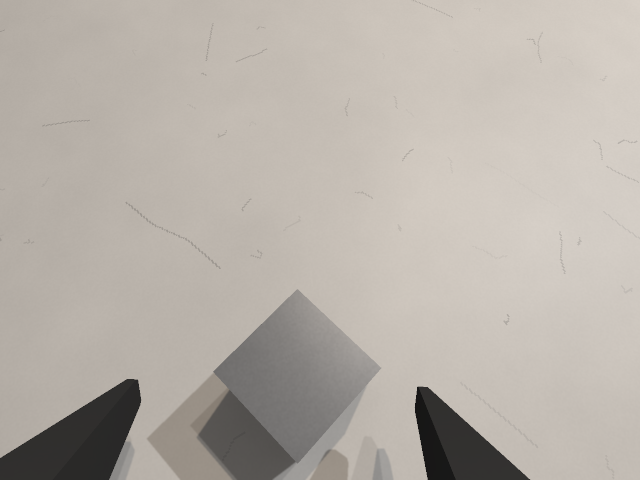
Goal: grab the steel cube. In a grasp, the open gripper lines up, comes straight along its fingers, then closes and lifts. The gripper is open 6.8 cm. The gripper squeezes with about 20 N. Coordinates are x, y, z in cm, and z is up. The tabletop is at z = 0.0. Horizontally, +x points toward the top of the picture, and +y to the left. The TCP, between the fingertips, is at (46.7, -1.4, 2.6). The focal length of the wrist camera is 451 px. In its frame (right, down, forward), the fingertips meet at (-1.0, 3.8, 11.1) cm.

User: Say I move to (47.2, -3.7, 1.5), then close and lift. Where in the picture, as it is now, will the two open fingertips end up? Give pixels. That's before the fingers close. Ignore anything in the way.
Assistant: (238, 375) and (489, 382)

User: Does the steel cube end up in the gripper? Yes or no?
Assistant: No
